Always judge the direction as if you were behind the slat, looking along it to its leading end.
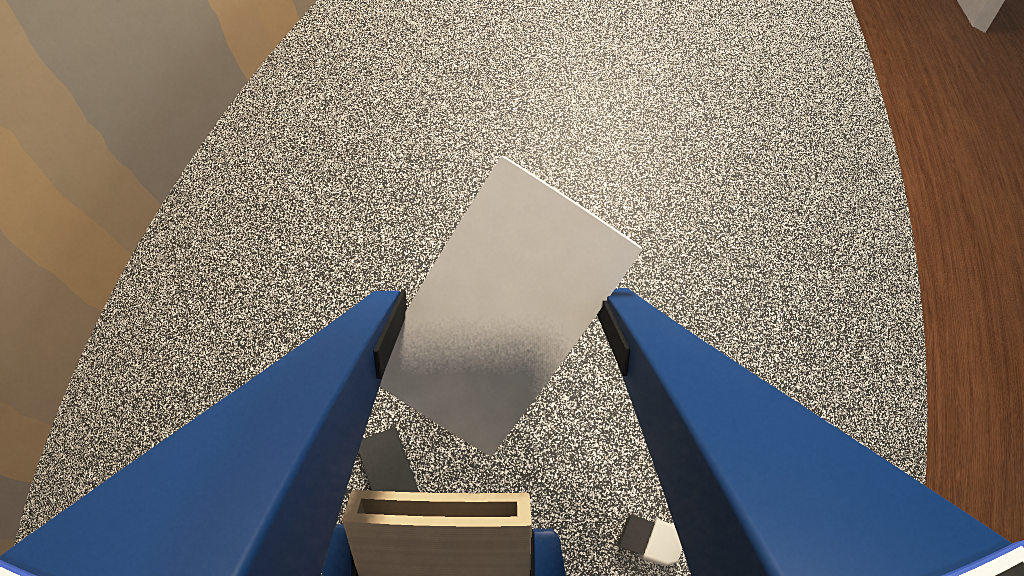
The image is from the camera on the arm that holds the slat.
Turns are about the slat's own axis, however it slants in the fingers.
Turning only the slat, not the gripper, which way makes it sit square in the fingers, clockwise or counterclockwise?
counterclockwise
